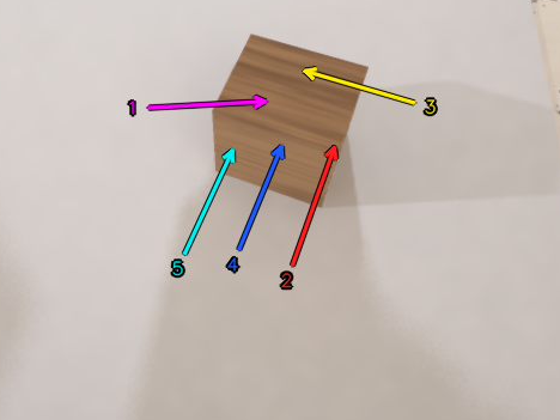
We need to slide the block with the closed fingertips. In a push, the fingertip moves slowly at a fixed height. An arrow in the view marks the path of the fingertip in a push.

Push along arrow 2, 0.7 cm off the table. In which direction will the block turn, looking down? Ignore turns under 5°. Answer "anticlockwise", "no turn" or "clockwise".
anticlockwise
